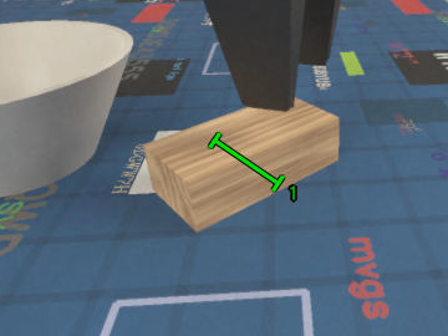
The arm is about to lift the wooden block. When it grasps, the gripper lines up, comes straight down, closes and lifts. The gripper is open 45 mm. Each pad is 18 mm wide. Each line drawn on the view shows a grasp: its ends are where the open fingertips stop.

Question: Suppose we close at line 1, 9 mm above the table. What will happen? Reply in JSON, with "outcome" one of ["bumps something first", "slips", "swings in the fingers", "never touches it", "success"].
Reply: {"outcome": "success"}
